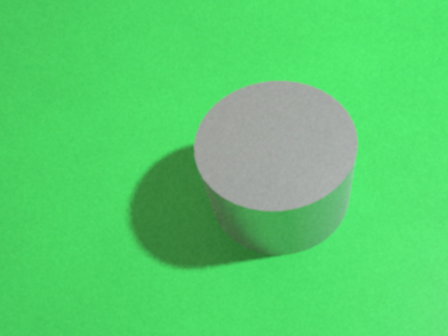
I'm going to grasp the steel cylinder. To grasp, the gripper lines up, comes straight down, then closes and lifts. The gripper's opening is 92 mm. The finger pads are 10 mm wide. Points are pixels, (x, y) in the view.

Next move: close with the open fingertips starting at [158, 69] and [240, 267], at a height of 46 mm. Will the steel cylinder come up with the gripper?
No.
